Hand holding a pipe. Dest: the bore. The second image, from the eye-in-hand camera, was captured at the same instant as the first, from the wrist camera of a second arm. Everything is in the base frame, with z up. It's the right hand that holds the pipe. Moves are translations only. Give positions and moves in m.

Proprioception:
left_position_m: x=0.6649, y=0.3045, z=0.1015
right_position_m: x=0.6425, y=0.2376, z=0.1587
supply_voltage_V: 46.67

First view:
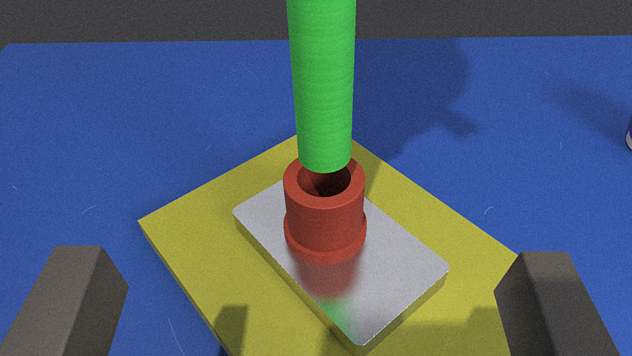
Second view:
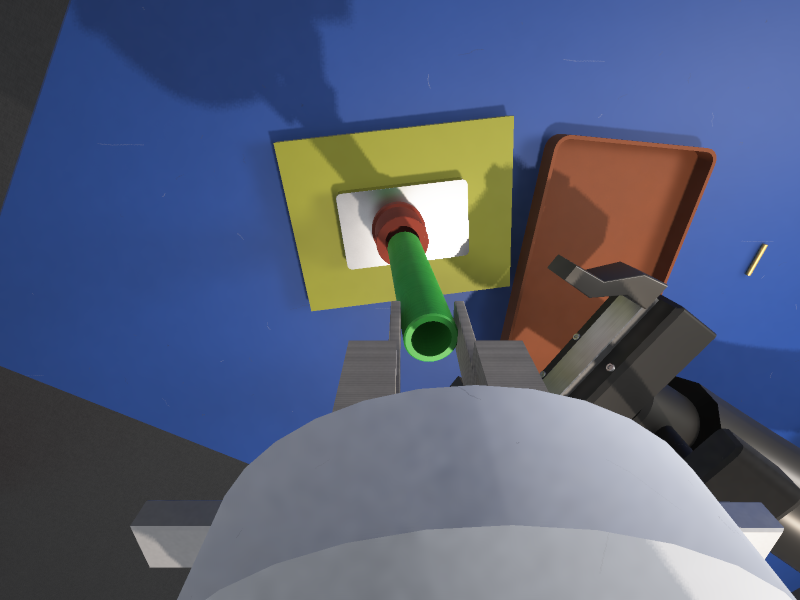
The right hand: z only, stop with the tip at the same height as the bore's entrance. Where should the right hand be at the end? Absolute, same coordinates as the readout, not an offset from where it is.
x=0.6425, y=0.2376, z=0.1470
